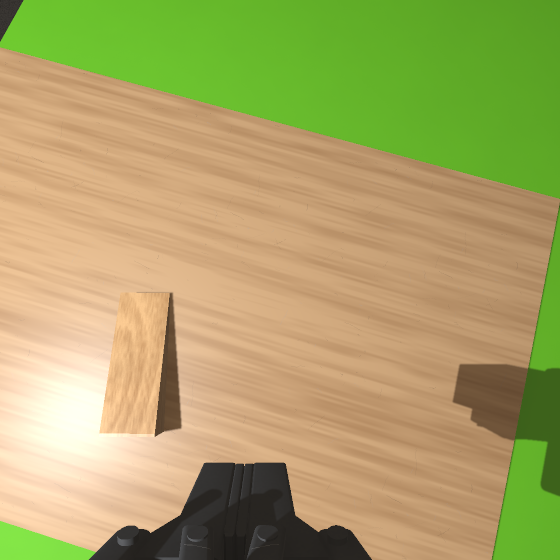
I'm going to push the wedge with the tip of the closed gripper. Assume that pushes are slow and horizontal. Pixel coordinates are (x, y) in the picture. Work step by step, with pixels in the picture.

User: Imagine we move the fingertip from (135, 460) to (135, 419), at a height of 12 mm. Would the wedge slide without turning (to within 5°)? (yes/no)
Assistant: Center of mass: (137, 379)
Looking along the push, its line passes 1 mm left of the center of mass.
That leaves almost no lever to turn it.
Answer: yes
